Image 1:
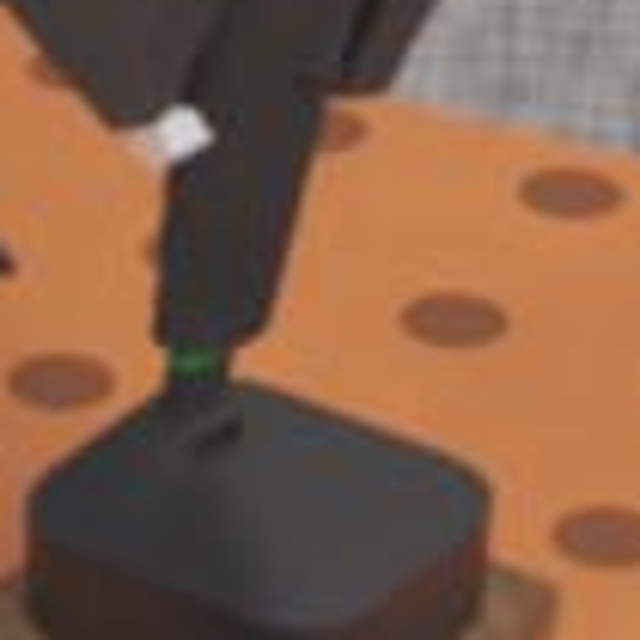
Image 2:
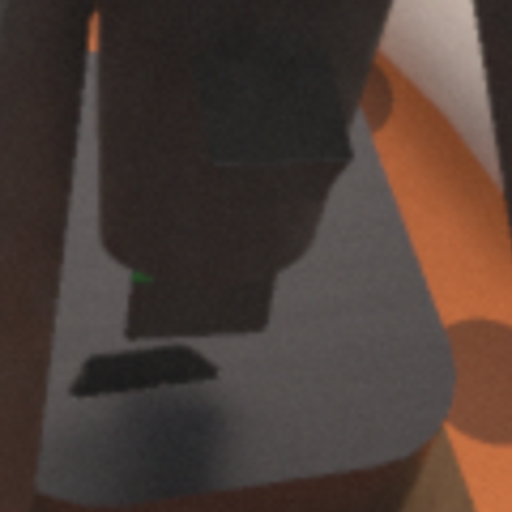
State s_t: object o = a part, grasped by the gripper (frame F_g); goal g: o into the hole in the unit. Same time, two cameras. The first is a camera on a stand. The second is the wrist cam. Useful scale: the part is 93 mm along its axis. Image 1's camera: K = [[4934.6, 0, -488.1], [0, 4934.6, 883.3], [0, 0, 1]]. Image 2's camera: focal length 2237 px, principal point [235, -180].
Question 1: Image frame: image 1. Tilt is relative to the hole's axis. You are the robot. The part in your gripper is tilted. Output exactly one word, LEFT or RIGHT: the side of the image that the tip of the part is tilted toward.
LEFT

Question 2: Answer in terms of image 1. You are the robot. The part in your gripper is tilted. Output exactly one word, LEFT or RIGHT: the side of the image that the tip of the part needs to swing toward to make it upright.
RIGHT

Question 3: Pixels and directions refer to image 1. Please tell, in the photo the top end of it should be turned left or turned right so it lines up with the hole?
left

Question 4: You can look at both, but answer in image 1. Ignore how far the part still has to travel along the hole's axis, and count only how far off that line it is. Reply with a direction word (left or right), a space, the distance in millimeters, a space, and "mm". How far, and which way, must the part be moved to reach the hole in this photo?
right 2 mm

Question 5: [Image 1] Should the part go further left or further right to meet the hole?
right

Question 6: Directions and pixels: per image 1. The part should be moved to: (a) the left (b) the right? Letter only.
b

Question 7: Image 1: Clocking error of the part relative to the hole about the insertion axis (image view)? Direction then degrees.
CW 7 deg

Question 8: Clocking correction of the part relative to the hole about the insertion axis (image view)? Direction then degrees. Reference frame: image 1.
CCW 7 deg

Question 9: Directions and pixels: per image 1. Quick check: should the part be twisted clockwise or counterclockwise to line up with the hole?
counterclockwise

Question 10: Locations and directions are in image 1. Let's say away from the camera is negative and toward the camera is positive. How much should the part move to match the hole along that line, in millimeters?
-2 mm

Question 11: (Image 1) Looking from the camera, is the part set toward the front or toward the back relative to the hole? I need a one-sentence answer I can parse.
It is set toward the front.

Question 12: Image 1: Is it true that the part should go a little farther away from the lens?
Yes
